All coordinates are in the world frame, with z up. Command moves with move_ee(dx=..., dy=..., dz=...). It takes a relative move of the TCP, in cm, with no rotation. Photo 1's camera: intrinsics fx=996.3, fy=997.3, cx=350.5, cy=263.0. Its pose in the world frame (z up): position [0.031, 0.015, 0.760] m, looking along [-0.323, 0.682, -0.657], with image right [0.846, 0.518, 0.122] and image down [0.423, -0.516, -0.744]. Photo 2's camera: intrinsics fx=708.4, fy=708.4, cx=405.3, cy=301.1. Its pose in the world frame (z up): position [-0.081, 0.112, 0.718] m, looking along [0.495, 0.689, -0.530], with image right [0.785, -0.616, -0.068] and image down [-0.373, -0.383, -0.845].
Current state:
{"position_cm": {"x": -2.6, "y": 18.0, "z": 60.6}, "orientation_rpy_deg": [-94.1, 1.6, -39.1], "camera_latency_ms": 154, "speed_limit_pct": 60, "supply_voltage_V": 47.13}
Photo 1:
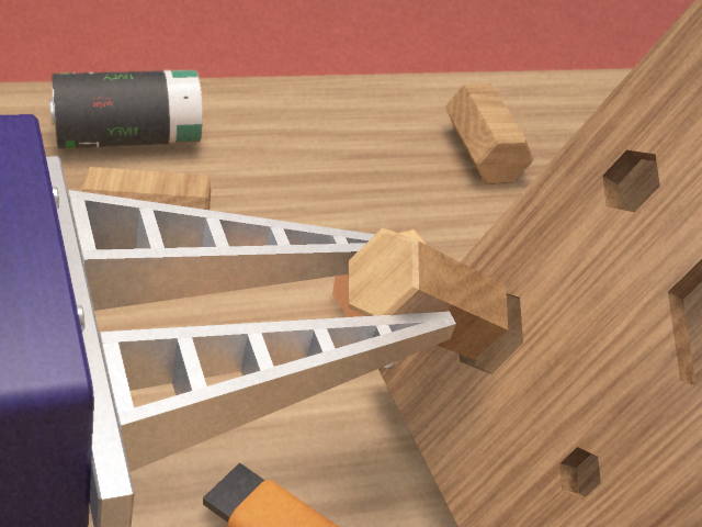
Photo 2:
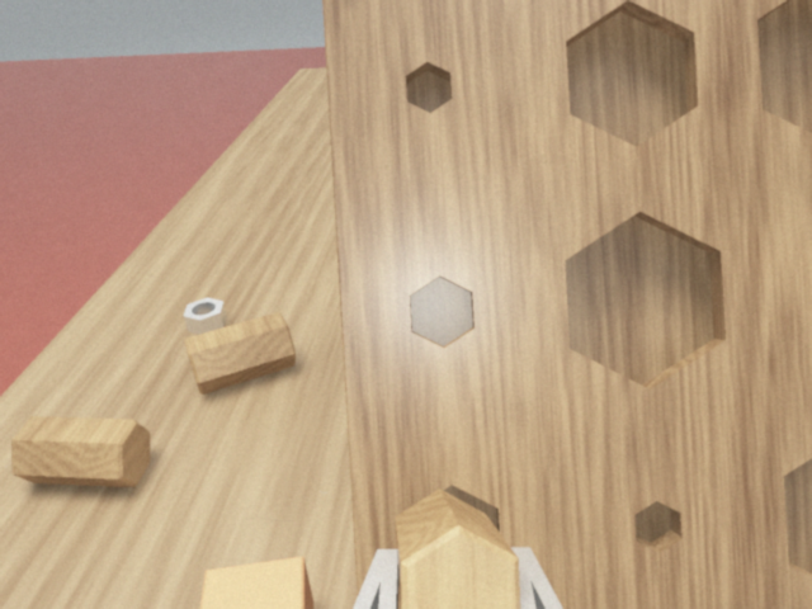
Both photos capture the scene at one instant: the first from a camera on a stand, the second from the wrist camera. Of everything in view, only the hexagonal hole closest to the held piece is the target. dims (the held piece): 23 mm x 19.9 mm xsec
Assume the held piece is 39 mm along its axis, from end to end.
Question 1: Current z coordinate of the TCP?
60.6 cm

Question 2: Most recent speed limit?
60%

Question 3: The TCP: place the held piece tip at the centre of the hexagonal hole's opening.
move_ee(dx=0.4, dy=0.0, dz=-0.2)
